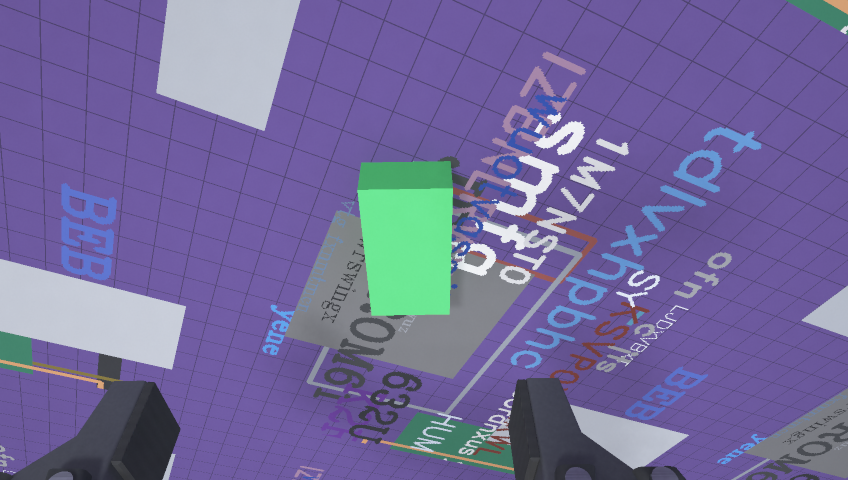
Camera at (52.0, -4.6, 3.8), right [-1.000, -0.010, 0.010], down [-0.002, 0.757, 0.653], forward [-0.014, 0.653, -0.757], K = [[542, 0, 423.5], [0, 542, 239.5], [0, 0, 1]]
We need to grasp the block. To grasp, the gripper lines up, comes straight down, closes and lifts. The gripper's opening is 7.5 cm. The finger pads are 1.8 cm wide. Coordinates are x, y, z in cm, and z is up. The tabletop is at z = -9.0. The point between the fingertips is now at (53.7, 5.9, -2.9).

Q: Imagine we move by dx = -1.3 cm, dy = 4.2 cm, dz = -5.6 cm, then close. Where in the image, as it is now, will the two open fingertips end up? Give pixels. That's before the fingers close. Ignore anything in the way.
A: (299, 331) and (515, 330)

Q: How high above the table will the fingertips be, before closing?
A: 0.6 cm

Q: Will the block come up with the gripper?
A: No.
